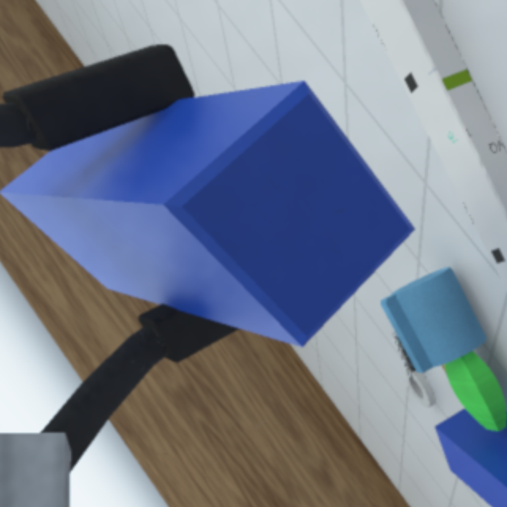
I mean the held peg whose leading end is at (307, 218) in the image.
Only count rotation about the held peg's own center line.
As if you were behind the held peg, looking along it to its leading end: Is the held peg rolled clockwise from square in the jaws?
Yes

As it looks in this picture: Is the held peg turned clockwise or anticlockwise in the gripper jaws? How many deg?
16° anticlockwise

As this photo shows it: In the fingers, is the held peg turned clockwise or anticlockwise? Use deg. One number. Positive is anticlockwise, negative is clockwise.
16
